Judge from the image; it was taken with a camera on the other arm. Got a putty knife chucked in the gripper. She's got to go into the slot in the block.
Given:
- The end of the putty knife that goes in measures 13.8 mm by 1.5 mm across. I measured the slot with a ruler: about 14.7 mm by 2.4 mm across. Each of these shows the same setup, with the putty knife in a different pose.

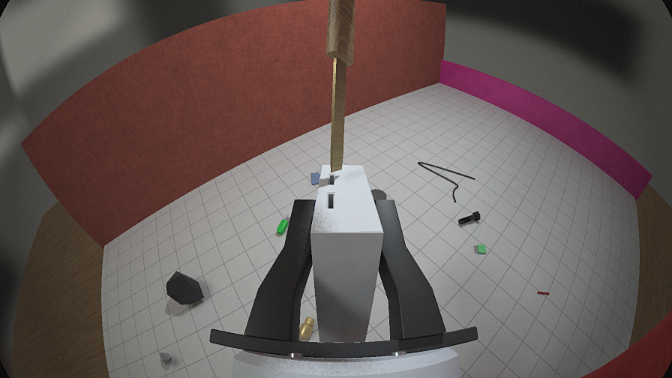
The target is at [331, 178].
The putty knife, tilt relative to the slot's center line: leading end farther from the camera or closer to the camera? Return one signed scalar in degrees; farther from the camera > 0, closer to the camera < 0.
-12
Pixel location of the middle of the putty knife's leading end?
[336, 170]
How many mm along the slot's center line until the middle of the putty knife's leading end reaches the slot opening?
5 mm

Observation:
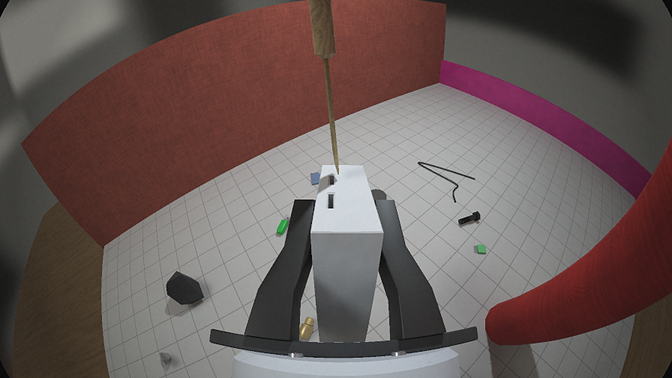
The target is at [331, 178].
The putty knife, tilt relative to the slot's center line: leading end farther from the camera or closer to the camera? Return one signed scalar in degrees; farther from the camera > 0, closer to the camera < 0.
11
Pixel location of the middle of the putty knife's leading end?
[336, 168]
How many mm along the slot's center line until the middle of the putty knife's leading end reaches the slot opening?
5 mm

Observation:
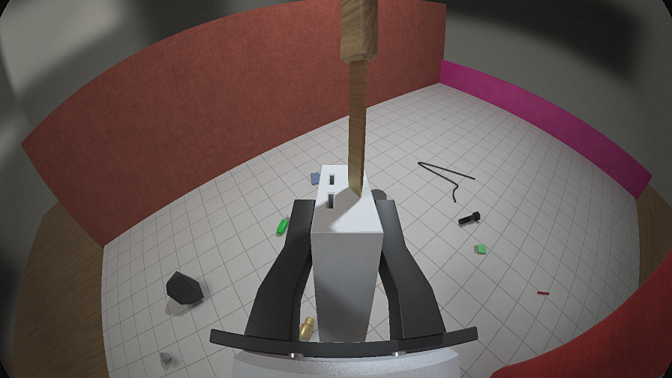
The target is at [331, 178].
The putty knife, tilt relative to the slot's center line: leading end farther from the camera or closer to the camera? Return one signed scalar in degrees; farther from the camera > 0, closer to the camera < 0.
0
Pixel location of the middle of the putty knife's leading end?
[354, 191]
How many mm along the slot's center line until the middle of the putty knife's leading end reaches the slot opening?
0 mm
